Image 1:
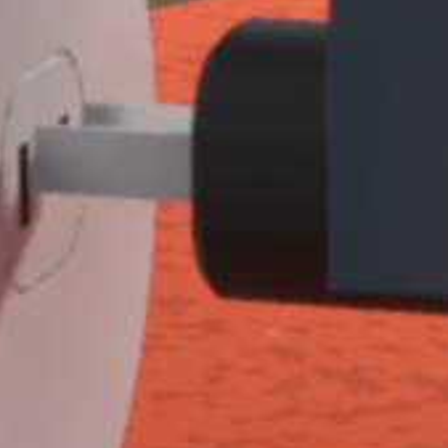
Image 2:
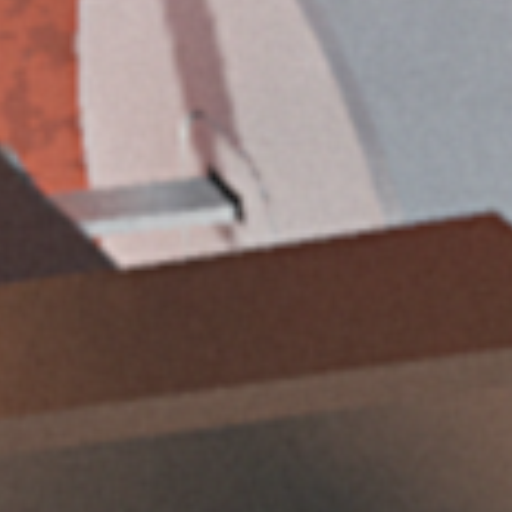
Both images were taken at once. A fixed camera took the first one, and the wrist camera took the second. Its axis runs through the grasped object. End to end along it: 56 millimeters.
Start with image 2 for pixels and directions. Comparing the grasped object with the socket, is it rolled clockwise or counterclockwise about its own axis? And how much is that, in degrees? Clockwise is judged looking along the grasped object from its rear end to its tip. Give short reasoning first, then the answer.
Across its tip, its midline runs from (217, 323) to (222, 190)
Matched to the socket, that would run from (218, 324) to (221, 189)
So it's rolled about 2° clockwise
Answer: clockwise, 2 degrees
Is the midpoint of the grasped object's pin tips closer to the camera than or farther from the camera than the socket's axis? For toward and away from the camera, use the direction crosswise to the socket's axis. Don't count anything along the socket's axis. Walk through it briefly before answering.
Image 2: tip at (219, 258), socket at (227, 253)
Image 1: tip at (58, 145), socket at (44, 170)
Let g be the gap along the axis, d the offset away from image 2's camera, and s the offset downward in image 2
s ≈ 0.3 mm
In image 2 it looks 0.7 mm out along the axis: 0.95 g + 0.31 d = 0.7
In image 1 it looks -2.5 mm across the axis (down is positive): 0.72 d - 0.7 s = -2.5
Solving: g = 1.8 mm, d = -3.2 mm
Answer: closer
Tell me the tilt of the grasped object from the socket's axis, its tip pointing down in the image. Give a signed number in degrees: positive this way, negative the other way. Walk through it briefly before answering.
Tip at (219, 258)
10 mm back along its center line: (106, 270)
If it were straight, that would be at (107, 275)
The difference has a component of 5.4 px up in the image
At about 10.82 px/mm, that's 5.4 / 10.82 = 0.5 mm
Its rear end leans asin(0.5 / 10) = 3° that way, so its tip points down in the image
Answer: 3
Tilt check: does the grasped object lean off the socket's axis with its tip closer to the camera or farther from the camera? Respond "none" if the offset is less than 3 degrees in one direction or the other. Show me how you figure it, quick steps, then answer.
If it were straight, the grasped object would be seen about 72° from end-on
It's seen about 71° from end-on
Its rear end leans 72 - 71 = 1° closer to the camera, so its tip points farther from the camera
Answer: none
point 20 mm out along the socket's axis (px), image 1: (249, 180)
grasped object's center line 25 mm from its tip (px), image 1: (313, 161)
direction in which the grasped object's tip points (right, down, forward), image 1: [-0.98, -0.06, 0.19]
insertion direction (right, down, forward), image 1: [-0.99, -0.05, 0.14]
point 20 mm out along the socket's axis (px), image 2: (9, 287)
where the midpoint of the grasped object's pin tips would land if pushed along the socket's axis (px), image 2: (240, 255)
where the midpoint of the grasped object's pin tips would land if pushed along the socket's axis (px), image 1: (39, 144)
